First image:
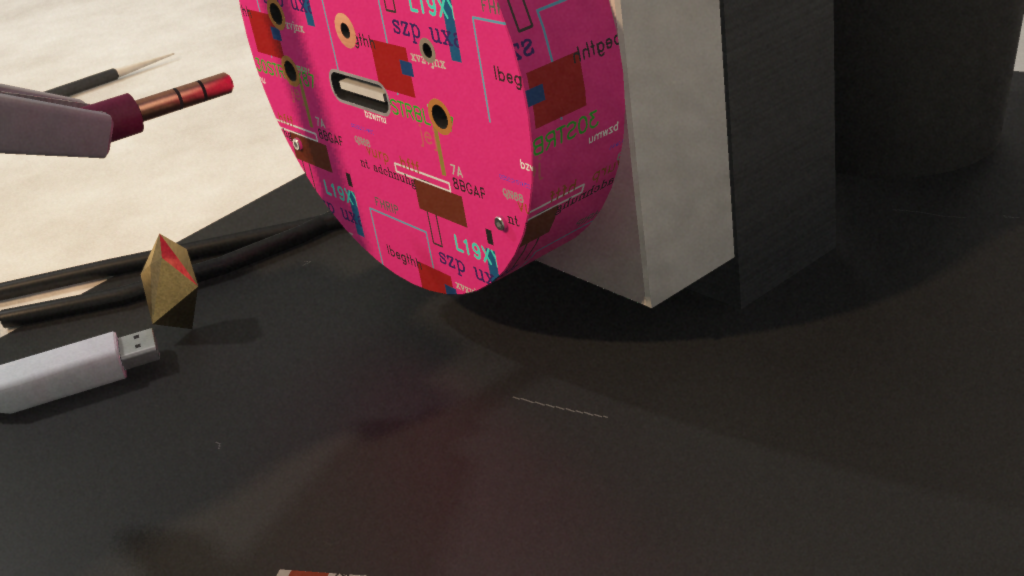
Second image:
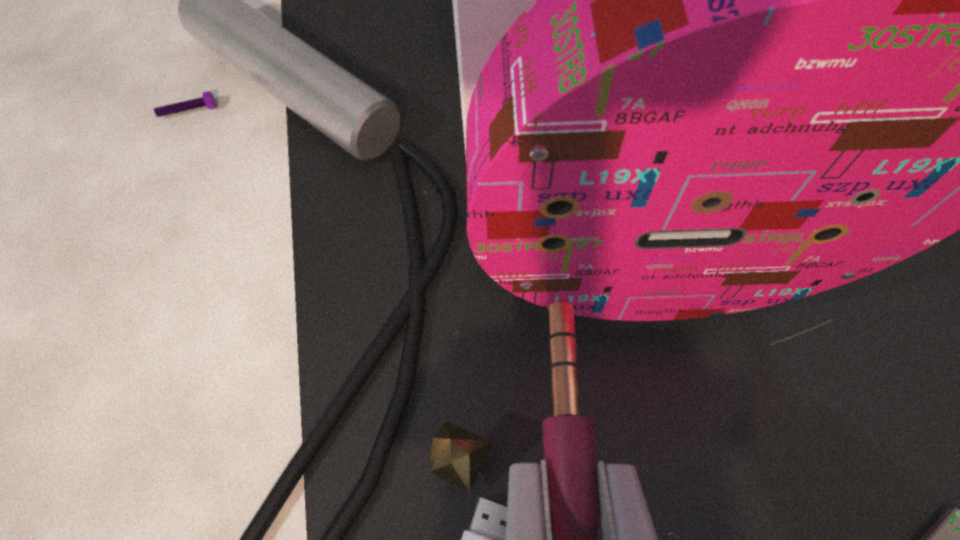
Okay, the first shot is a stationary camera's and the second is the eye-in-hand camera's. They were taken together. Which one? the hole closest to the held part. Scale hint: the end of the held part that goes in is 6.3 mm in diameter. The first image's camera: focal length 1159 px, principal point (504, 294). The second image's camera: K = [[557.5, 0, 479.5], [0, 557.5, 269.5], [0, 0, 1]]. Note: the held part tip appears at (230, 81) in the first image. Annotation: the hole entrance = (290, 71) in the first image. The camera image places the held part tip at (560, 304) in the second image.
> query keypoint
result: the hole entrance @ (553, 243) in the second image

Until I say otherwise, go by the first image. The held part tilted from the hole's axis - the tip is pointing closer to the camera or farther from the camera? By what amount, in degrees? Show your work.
If it were straight, the held part would be seen about 67° from end-on
It's seen about 69° from end-on
Its rear end leans 69 - 67 = 2° farther from the camera, so its tip points closer to the camera
Answer: Closer, 2°

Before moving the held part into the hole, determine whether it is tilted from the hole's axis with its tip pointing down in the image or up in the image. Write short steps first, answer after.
Tip at (230, 81)
30 mm back along its center line: (134, 112)
If it were straight, that would be at (136, 116)
The difference has a component of 4.5 px up in the image
At about 3.68 px/mm, that's 4.5 / 3.68 = 1.2 mm
Its rear end leans asin(1.2 / 30) = 2° that way, so its tip points down in the image
Answer: Down

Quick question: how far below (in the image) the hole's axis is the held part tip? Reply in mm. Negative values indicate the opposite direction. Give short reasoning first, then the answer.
Tip at (230, 81), hole at (290, 71)
Gap along the axis ≈ 19.9 mm
Pushed straight in, it lands at (287, 60)
Its miss has a component of 11.2 px up in the image
Scale that way ≈ 3.4 px/mm
Offset = 11.2 / 3.4 = 3.3 mm
Answer: -3.3
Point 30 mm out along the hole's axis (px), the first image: (203, 104)
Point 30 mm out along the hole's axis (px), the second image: (563, 345)
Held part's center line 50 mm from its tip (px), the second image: (573, 516)
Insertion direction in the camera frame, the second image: [-0.02, -0.89, 0.46]
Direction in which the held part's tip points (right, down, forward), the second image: [0.02, -0.87, 0.49]
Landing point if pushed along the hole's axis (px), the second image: (554, 237)

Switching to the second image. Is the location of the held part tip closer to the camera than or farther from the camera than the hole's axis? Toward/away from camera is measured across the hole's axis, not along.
Closer

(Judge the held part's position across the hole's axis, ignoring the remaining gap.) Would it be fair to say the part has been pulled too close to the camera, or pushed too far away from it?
pulled
